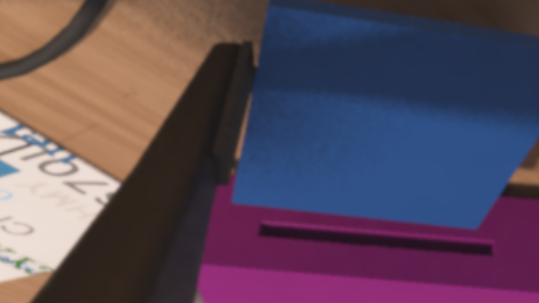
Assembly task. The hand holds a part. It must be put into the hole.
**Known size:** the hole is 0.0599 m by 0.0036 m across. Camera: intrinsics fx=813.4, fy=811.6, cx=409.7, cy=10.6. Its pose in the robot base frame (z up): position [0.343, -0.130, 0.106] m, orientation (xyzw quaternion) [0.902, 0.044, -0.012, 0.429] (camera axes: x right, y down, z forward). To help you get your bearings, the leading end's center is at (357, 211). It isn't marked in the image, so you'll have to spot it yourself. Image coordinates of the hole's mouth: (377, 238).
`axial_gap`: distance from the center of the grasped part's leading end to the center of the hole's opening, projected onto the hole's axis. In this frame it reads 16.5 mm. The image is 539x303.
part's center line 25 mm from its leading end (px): (380, 157)
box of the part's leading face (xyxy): [231, 191, 476, 229]
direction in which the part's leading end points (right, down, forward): [-0.25, 0.65, 0.72]
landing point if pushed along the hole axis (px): (356, 239)
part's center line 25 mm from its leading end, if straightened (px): (359, 160)
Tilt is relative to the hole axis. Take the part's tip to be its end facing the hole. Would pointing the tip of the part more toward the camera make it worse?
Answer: Yes
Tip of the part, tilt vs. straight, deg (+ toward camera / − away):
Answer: 3°
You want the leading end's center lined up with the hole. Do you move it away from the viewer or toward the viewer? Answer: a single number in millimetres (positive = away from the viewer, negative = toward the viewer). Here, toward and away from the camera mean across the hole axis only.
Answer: 0.5
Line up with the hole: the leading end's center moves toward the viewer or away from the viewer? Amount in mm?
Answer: 0.5 mm away
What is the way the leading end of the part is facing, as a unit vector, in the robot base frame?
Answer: [-0.18, -0.98, 0.06]
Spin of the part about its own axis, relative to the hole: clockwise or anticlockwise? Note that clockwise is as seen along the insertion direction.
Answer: anticlockwise
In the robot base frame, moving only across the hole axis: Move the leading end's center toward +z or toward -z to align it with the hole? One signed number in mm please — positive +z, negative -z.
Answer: -0.6
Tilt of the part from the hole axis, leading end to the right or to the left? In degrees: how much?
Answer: 10 degrees left
